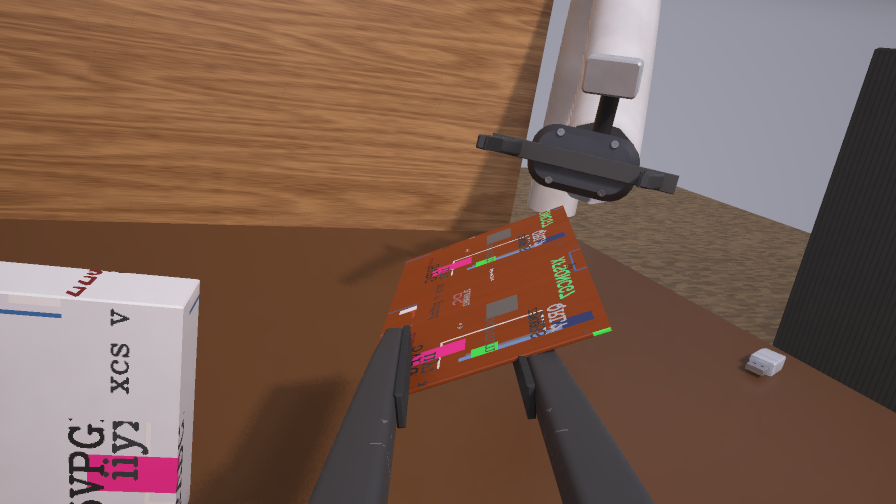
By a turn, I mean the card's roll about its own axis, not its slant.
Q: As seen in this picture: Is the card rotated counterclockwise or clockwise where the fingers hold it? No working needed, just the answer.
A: Counterclockwise
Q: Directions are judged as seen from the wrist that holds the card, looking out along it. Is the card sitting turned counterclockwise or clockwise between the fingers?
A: Counterclockwise
